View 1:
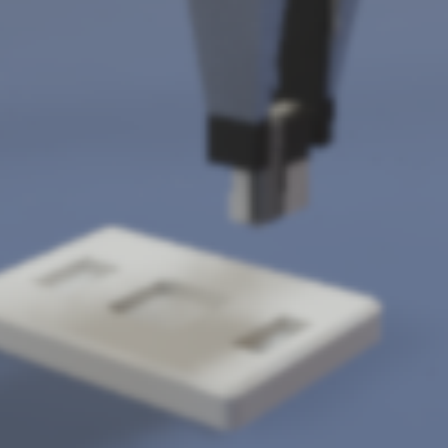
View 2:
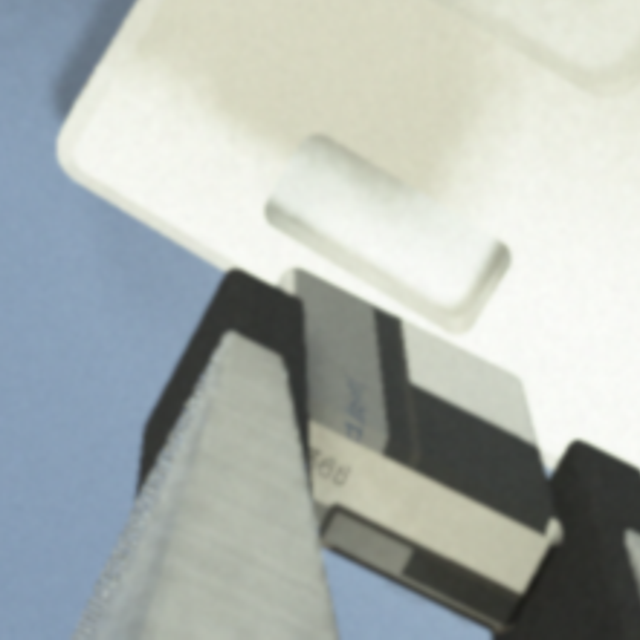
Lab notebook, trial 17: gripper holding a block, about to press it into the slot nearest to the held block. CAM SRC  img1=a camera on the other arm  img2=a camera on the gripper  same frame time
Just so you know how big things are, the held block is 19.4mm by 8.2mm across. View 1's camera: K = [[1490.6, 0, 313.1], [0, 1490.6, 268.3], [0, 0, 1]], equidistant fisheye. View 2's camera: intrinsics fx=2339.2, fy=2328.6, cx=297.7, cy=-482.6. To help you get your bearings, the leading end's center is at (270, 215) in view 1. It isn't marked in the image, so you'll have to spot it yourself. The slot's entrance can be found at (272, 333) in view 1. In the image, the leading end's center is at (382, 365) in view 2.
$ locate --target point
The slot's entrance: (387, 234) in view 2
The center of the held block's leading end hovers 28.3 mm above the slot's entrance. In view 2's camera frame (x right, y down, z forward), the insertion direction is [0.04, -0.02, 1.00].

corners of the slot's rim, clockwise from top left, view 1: (228, 344), (283, 314), (315, 323), (261, 355)
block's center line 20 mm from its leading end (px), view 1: (273, 125)
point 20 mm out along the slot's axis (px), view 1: (271, 250)
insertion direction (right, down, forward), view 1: [0.00, 0.93, 0.38]
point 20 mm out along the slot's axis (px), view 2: (387, 322)
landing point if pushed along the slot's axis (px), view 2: (383, 234)
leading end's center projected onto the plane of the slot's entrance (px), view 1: (272, 334)

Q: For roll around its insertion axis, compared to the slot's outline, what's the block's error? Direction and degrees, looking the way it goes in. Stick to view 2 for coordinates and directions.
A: Counterclockwise 3°

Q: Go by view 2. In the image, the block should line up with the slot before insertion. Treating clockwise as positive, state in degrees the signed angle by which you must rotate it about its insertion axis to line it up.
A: +3°

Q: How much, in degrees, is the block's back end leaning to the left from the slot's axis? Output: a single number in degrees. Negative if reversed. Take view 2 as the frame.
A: -3

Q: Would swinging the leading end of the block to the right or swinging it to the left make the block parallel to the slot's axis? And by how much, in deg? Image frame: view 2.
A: right, 3°

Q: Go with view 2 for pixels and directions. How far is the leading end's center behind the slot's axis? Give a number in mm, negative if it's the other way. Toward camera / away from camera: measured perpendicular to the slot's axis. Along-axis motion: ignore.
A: 0.0

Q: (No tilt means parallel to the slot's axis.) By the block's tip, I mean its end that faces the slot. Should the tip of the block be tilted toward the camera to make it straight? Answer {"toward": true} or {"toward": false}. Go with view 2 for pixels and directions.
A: {"toward": false}
